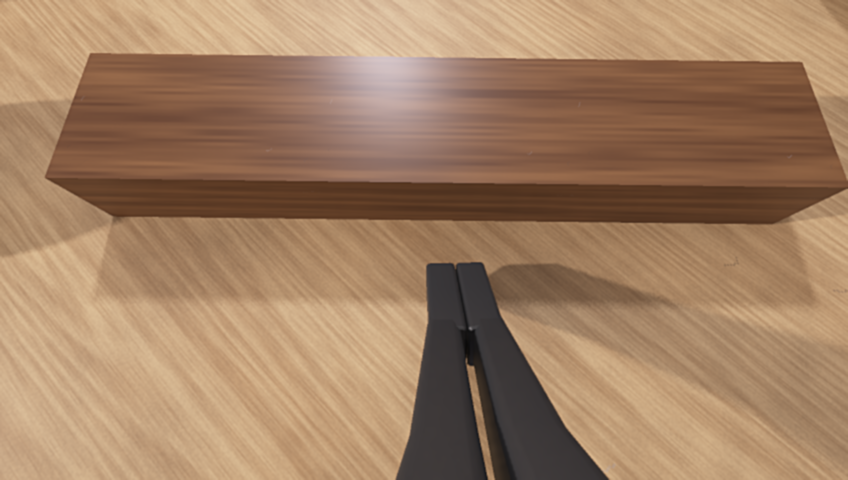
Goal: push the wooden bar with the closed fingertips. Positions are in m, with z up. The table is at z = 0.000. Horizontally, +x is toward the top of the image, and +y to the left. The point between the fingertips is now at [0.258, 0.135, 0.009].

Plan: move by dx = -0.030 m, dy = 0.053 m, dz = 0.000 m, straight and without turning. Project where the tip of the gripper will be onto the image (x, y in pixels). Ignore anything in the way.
[250, 392]

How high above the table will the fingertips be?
0.009 m

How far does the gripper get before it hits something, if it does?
All the way

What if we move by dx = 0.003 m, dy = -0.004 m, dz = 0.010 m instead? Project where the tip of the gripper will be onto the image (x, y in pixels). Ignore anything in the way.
[471, 258]

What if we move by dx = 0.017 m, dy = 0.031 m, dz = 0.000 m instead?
[349, 222]

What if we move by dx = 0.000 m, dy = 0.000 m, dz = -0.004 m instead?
[453, 282]

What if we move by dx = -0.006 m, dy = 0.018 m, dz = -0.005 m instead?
[390, 303]
